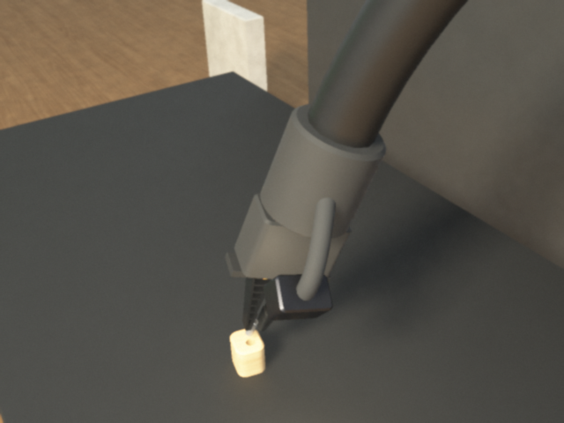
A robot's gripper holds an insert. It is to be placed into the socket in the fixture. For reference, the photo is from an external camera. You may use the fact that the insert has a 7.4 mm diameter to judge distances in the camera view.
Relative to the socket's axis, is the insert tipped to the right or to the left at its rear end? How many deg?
Unclear from this view: probably between 7 degrees left and 30 degrees right. A closer look or another angle would help.

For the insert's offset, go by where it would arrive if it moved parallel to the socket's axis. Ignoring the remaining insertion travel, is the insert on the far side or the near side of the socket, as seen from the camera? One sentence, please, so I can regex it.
It is on the far side.

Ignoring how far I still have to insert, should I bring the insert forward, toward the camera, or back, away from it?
I should bring it forward.

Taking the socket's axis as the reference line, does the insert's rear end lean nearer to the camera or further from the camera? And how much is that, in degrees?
Can't tell exactly from this view: probably between 10 degrees nearer and 27 degrees further. I'd look again from closer, or from another side.
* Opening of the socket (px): [250, 342]
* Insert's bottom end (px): [248, 333]
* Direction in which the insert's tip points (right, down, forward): [-0.33, 0.78, 0.53]
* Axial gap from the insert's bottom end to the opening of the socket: 0.81 cm
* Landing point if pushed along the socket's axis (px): [249, 340]
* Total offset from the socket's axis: 0.27 cm
